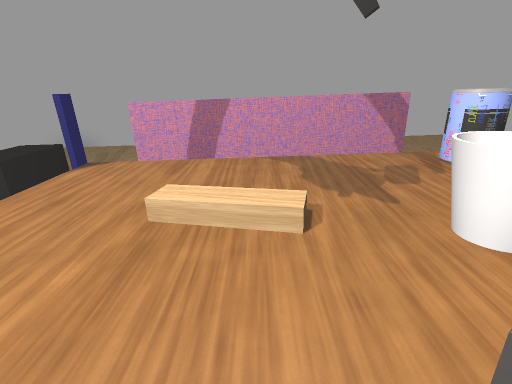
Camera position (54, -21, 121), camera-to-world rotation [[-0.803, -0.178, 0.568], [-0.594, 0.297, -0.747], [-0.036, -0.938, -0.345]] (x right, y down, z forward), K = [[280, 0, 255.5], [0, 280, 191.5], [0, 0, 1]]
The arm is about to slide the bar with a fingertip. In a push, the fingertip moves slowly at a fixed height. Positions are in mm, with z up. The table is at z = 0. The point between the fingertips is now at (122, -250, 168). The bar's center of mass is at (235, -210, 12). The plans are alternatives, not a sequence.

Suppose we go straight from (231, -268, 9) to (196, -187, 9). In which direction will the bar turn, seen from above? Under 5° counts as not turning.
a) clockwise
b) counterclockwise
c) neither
a

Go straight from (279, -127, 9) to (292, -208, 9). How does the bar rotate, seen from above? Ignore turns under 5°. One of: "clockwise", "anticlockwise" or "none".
clockwise

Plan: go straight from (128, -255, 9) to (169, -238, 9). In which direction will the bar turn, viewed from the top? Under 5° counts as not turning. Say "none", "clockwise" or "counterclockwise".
none

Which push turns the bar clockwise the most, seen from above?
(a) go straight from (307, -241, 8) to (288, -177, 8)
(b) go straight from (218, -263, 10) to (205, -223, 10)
(b)

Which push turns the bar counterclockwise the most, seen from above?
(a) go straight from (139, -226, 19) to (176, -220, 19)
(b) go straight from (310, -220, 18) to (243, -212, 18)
(b)

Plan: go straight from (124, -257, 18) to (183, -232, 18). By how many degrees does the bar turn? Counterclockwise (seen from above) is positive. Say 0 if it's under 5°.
0
